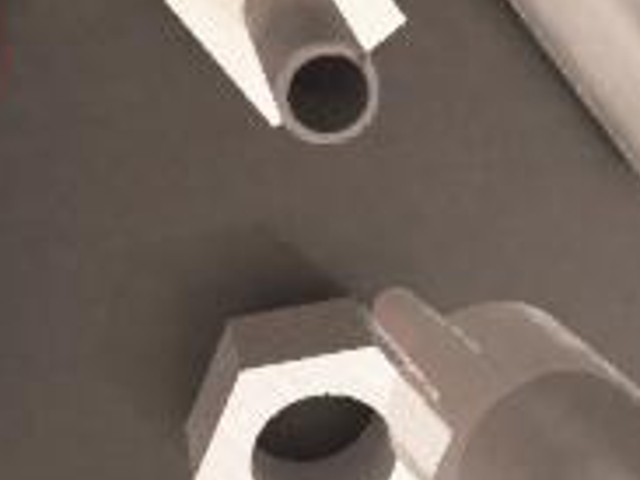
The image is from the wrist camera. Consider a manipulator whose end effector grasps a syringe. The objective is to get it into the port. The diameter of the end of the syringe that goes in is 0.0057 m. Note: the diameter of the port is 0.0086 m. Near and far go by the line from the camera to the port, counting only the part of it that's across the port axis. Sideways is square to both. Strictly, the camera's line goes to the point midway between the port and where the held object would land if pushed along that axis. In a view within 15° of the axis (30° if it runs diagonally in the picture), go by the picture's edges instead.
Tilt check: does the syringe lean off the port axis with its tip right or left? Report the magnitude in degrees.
Left, 11 deg

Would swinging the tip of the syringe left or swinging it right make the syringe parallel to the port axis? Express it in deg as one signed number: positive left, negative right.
-11

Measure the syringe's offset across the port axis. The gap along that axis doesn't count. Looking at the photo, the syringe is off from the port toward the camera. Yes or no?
No

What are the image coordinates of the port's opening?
(328, 94)

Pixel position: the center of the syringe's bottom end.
(394, 310)

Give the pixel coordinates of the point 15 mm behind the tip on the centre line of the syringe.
(462, 377)

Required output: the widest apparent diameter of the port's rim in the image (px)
84 px

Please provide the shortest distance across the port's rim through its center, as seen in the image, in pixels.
79 px

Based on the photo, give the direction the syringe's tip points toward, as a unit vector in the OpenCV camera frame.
[-0.32, -0.37, 0.87]

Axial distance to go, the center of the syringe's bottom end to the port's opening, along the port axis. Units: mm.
26.7 mm

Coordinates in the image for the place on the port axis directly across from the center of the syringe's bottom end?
(373, 185)

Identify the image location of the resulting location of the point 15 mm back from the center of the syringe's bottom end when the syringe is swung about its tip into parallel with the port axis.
(428, 386)

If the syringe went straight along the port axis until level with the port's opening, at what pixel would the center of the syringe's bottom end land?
(348, 204)
